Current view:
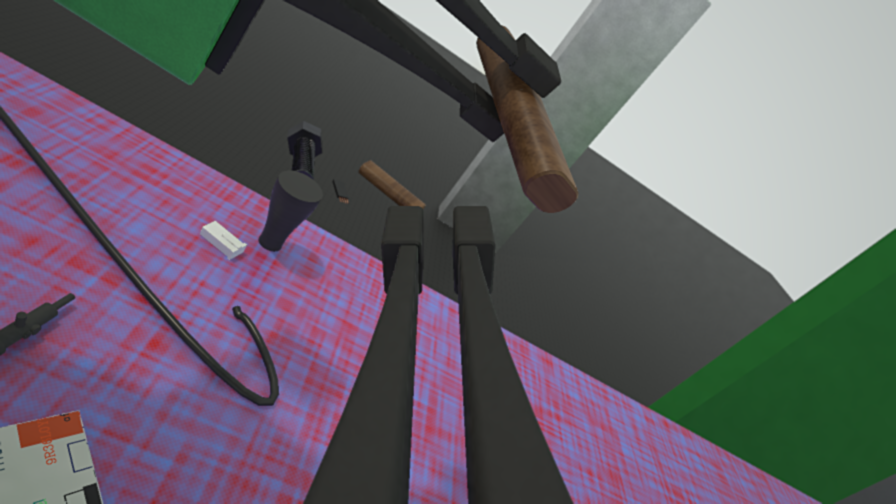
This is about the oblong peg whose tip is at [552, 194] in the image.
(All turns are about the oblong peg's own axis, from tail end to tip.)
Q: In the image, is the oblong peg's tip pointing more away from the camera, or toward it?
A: toward

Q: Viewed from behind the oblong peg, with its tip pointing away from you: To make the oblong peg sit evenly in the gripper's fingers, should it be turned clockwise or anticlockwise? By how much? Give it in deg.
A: clockwise, 14°

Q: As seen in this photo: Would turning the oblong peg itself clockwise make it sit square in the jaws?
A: no

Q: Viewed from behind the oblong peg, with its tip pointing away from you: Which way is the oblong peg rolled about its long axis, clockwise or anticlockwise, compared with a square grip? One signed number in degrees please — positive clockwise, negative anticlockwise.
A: -14
